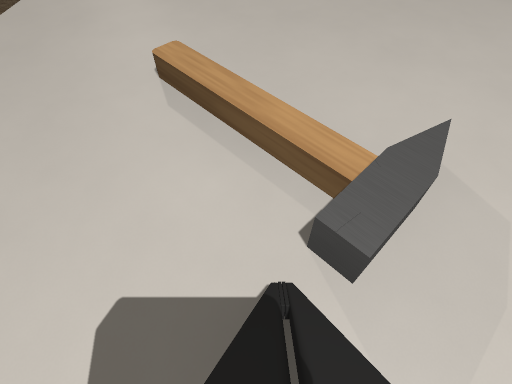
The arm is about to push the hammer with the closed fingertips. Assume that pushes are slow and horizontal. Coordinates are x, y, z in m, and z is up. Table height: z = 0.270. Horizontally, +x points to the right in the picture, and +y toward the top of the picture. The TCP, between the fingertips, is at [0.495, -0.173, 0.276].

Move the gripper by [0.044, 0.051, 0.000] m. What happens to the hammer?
It slides along with almost no turn.

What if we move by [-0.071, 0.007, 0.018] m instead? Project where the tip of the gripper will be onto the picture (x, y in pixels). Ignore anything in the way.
[93, 252]

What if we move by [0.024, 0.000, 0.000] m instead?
[339, 287]

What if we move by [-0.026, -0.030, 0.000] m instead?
[212, 373]
